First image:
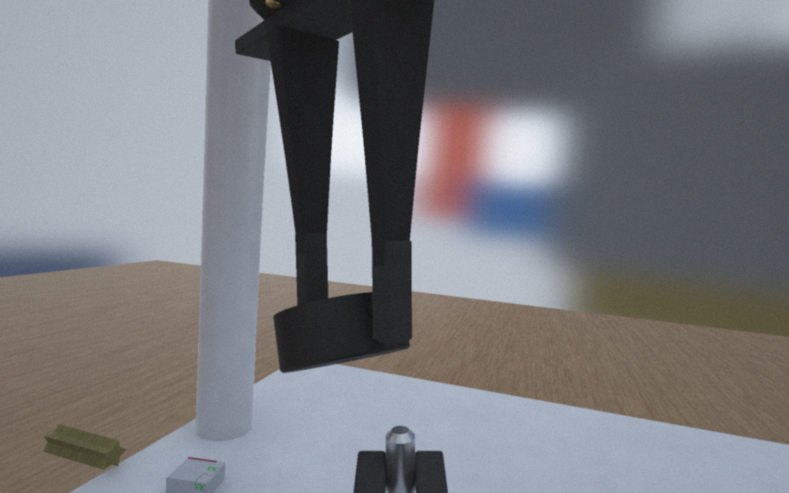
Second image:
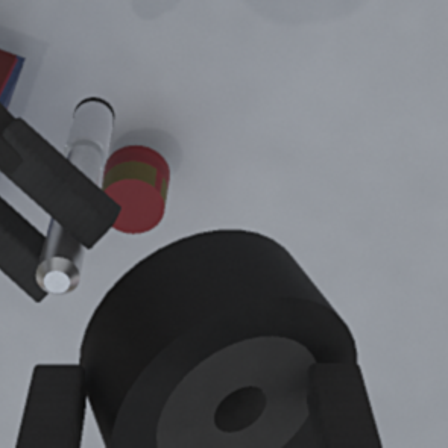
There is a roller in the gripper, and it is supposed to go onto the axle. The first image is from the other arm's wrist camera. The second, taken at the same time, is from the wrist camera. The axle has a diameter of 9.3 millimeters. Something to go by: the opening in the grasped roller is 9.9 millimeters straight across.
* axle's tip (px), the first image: [400, 429]
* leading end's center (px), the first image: [346, 360]
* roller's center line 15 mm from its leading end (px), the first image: [340, 318]
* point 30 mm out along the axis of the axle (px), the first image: [399, 335]
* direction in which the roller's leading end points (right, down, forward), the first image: [0.19, 0.95, -0.25]
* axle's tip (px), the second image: [56, 282]
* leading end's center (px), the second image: [195, 329]
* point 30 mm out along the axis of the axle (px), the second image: [32, 390]
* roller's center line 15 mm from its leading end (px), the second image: [229, 389]
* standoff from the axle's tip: 14.5 mm
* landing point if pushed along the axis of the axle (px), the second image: [194, 281]
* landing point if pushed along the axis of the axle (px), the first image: [347, 399]
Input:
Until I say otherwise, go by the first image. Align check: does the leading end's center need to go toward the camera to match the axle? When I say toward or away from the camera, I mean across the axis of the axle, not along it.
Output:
yes
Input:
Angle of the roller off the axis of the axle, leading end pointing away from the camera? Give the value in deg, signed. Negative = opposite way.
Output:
-21
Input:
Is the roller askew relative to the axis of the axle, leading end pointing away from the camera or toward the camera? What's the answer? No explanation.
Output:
toward
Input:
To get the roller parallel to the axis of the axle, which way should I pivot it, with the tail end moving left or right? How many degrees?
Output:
right, 9 degrees
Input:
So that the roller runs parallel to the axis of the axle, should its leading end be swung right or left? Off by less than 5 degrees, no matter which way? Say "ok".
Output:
left
